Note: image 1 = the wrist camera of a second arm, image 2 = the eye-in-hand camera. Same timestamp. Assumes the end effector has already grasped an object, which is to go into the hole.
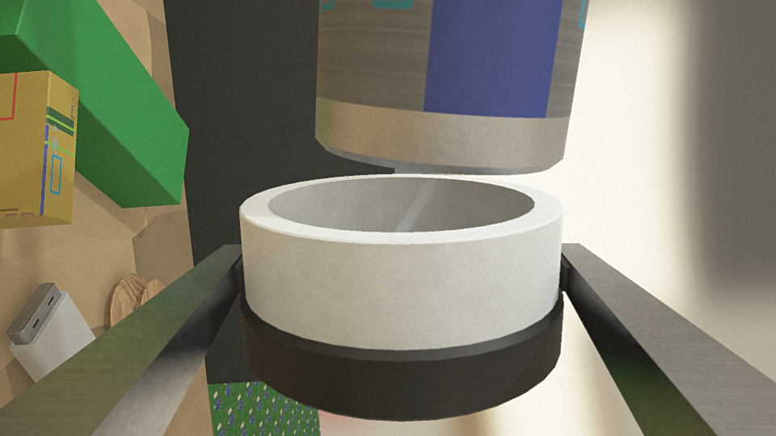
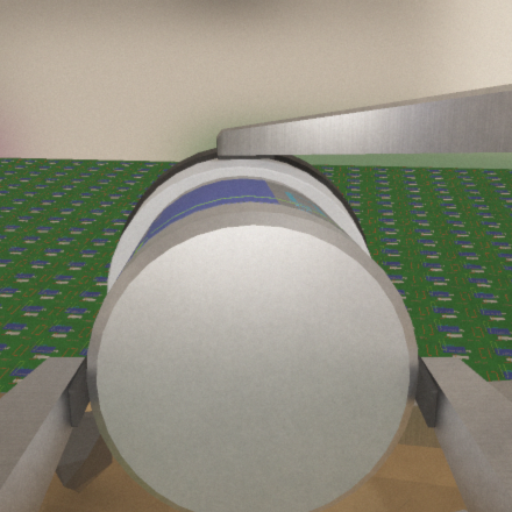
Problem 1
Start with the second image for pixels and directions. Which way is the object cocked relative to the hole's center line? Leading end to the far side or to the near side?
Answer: far side

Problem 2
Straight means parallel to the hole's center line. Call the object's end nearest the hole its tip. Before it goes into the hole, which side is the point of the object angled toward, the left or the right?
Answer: It's angled toward the left.

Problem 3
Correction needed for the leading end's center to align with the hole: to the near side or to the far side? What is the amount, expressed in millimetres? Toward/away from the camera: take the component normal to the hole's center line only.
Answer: far side, 9 mm
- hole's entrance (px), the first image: [400, 198]
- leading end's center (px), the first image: [436, 151]
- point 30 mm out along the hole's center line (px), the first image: [399, 69]
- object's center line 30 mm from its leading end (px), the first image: [449, 17]
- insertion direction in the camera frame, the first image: [0.01, 0.97, 0.24]
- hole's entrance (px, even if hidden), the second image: [241, 302]
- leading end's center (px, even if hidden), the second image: [242, 285]
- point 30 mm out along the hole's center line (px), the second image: [239, 341]
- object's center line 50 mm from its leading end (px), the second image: [248, 338]
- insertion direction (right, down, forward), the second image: [0.02, -0.33, 0.94]
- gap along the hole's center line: 11 mm
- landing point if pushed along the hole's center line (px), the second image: [242, 273]
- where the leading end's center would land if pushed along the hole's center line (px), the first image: [436, 198]

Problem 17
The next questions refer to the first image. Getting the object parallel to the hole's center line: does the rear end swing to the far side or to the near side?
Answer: far side
